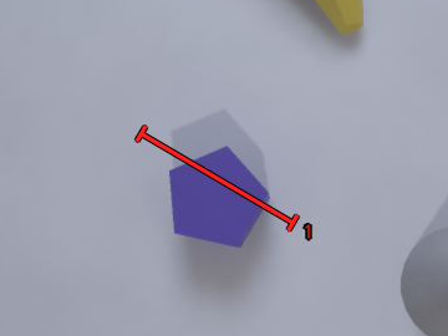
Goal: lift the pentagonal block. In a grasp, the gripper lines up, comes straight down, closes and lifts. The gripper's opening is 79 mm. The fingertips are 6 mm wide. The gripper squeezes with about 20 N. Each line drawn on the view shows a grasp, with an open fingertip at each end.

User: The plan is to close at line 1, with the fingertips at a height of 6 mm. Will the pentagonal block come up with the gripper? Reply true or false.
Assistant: true
